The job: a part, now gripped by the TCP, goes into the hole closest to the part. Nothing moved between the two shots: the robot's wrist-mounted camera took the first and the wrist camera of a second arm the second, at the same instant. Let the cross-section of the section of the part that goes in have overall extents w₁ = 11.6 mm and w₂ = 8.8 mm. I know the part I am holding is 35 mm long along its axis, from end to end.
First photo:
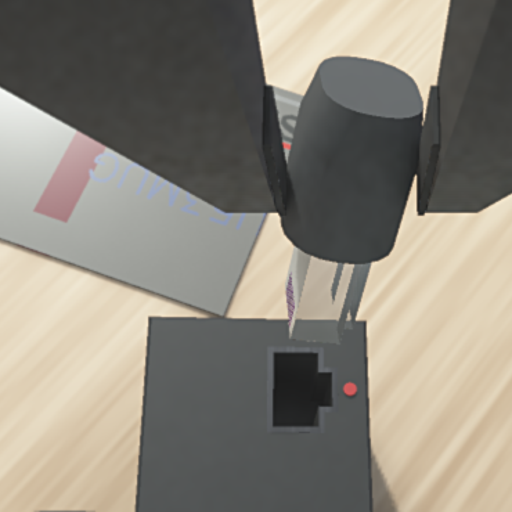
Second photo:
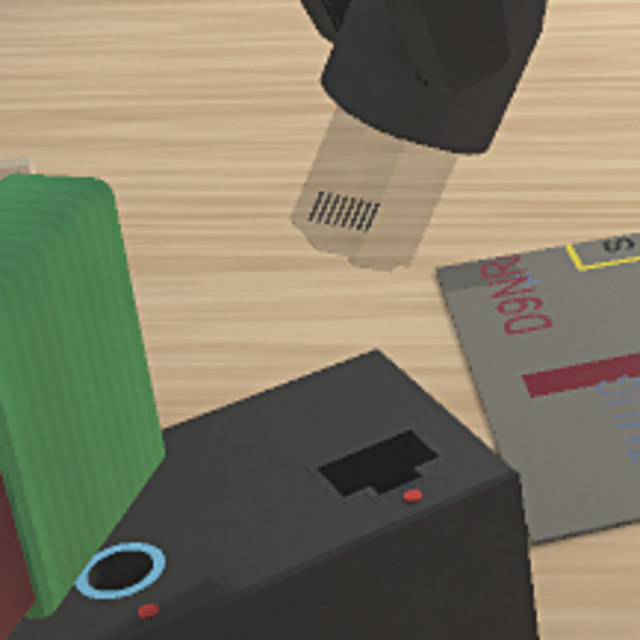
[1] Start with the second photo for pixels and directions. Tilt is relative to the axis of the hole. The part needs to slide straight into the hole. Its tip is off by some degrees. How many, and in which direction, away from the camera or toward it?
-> 3 degrees, toward the camera.
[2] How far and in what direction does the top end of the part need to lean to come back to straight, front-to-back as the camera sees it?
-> 3° toward the camera
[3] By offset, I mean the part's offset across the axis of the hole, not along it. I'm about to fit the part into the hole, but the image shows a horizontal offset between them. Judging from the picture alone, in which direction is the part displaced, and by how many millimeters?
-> Right, 1.1 mm.
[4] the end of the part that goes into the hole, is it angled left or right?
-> left
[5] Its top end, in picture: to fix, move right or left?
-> left
